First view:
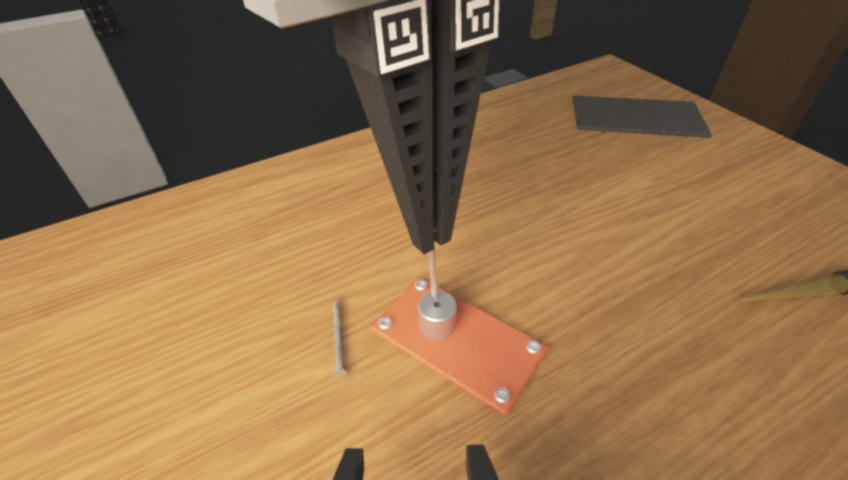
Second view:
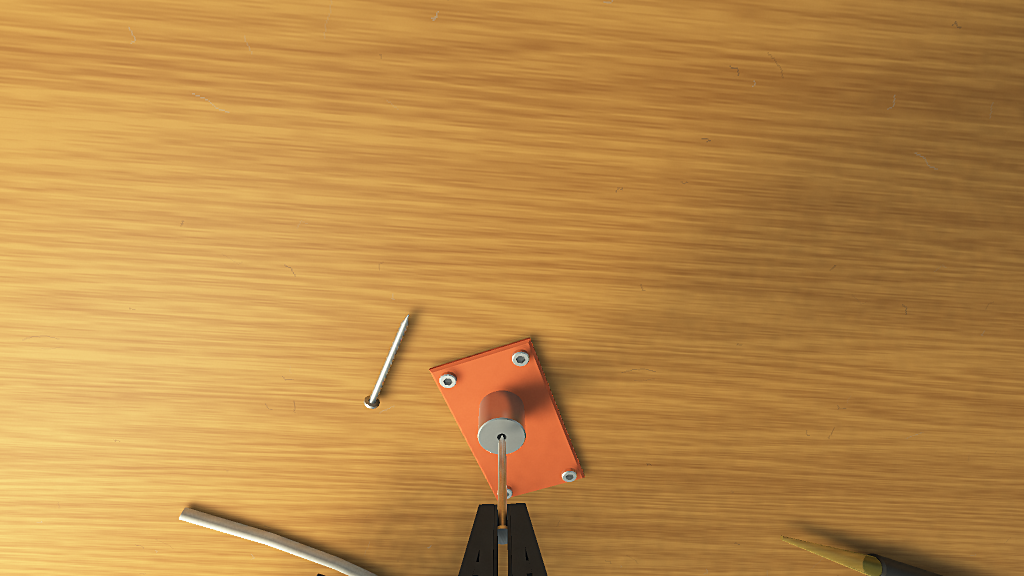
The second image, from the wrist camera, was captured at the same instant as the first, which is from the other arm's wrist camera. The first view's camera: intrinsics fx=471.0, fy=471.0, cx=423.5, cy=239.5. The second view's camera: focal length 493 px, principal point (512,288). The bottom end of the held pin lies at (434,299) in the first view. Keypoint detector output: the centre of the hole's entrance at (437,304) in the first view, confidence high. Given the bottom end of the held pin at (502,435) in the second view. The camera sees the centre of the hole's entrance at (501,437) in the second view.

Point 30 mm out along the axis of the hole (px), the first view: (437,258)
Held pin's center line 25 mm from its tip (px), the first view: (432,258)
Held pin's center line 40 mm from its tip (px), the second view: (502,530)
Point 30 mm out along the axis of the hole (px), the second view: (502,508)
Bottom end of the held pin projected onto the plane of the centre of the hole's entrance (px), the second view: (502,432)
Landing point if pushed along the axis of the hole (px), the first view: (434,301)
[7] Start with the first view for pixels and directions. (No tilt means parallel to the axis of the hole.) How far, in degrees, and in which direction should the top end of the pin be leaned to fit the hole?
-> 2.5° to the right
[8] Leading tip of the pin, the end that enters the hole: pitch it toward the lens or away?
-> Away
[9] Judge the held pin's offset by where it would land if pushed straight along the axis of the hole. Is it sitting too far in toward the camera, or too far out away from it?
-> Too far out away from it
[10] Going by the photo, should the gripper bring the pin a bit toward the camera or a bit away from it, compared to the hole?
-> A bit toward the camera, 1.8 mm.
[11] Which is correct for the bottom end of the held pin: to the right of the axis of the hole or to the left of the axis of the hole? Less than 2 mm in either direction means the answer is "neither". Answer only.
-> neither
